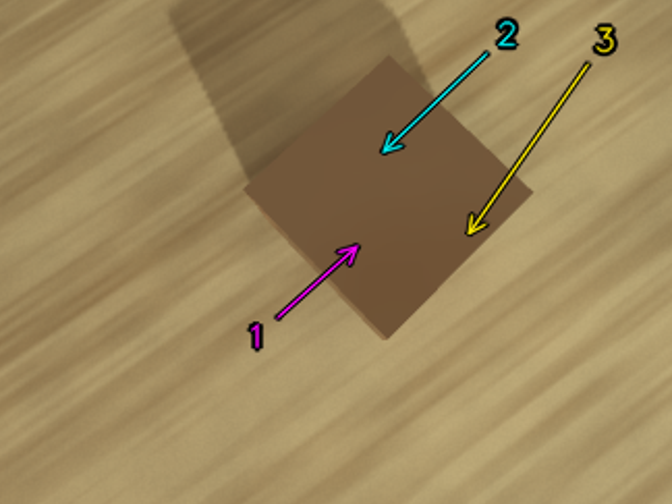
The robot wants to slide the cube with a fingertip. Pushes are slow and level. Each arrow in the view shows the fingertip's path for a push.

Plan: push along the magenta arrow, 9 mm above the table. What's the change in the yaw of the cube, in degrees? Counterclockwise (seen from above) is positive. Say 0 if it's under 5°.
0
